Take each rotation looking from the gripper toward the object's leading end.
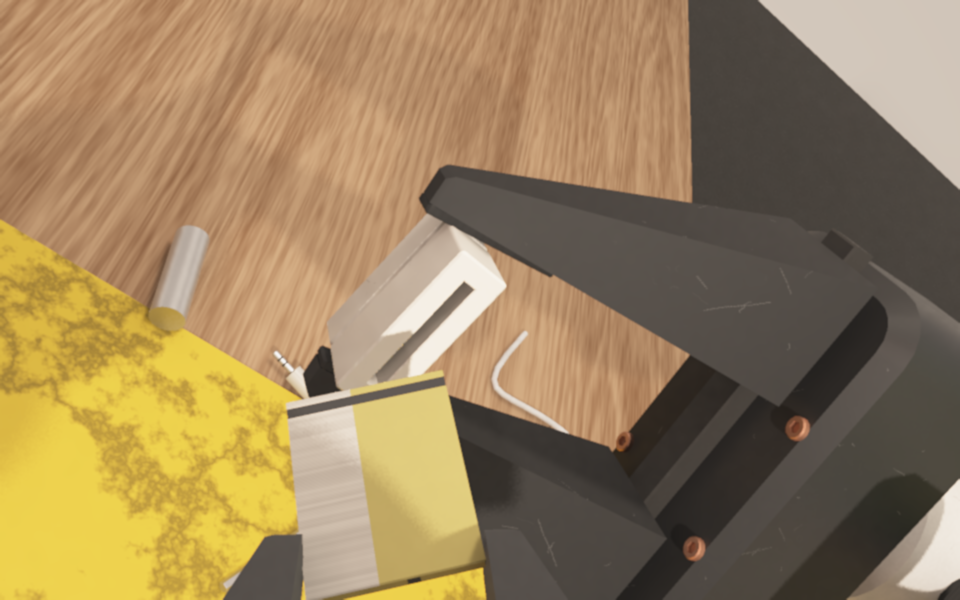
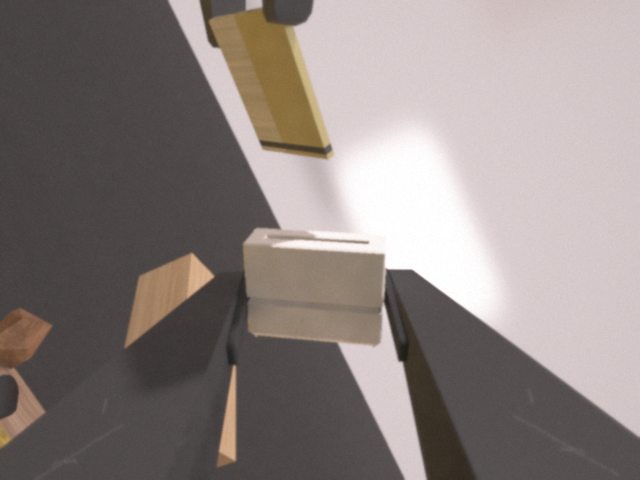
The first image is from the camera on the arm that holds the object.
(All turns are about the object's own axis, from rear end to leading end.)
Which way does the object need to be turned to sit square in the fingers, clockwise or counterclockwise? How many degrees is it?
8° clockwise
